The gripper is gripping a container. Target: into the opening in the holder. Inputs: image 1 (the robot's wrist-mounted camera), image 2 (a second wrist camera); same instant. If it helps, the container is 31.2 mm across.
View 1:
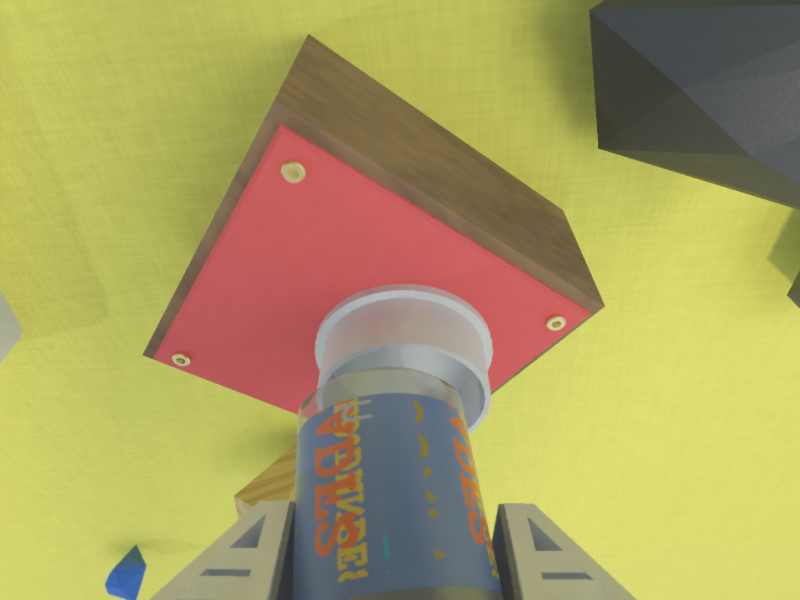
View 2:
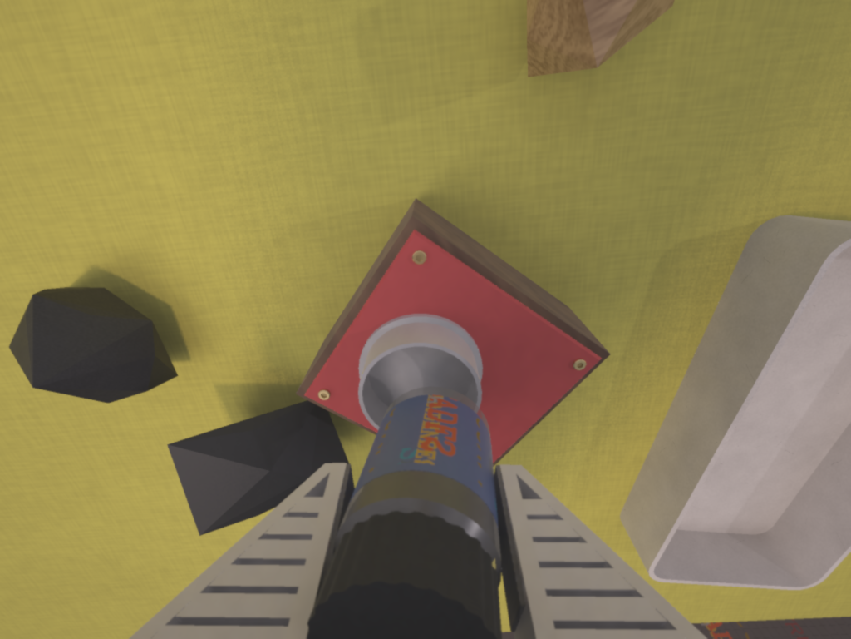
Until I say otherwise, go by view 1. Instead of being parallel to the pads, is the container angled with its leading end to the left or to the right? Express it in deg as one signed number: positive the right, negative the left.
-6
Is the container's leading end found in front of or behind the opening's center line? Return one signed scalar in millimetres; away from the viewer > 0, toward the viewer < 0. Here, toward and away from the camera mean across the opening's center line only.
-7.3
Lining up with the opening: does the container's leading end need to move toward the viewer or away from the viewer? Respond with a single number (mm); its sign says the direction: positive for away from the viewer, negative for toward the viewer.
7.3
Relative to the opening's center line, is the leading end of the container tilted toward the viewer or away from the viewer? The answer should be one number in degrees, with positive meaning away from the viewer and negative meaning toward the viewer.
-7
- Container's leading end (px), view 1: [380, 406]
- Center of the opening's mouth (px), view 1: [403, 403]
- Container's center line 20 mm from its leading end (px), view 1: [389, 512]
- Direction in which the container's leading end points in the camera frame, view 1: [-0.11, -0.75, 0.66]
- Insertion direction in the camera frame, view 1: [0.01, -0.66, 0.75]
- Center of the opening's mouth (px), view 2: [420, 396]
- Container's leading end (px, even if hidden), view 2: [435, 431]
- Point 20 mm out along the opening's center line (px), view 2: [418, 446]
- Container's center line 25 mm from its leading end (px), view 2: [425, 496]
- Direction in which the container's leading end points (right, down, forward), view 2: [0.11, -0.31, 0.94]
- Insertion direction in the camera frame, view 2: [0.00, -0.43, 0.90]
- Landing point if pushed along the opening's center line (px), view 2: [435, 416]
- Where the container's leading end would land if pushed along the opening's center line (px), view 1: [381, 380]
